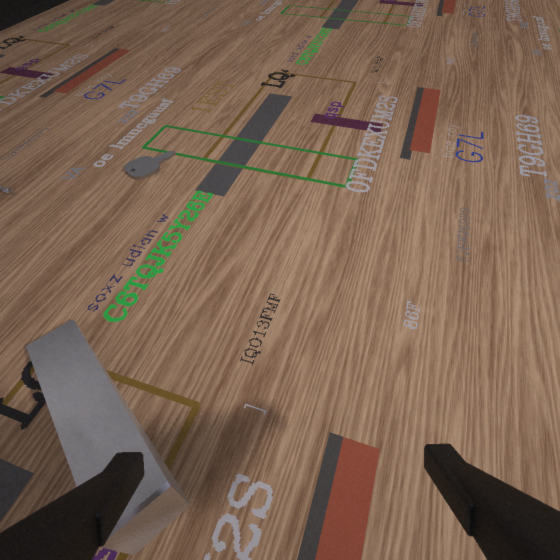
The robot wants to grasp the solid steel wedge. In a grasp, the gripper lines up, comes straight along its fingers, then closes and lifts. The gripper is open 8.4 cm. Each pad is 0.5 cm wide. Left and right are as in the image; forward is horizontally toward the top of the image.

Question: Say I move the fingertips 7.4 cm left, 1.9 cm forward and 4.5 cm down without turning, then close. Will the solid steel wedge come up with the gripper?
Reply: Yes

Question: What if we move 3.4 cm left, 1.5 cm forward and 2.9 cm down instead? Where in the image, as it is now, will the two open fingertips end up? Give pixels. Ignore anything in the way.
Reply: (88, 443) and (306, 437)

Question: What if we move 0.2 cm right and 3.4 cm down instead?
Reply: (177, 488) and (404, 482)

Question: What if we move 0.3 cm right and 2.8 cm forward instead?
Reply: (169, 377) and (411, 371)

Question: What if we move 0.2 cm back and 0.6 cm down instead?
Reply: (148, 474) and (419, 467)

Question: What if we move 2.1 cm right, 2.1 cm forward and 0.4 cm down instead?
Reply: (222, 401) and (466, 394)
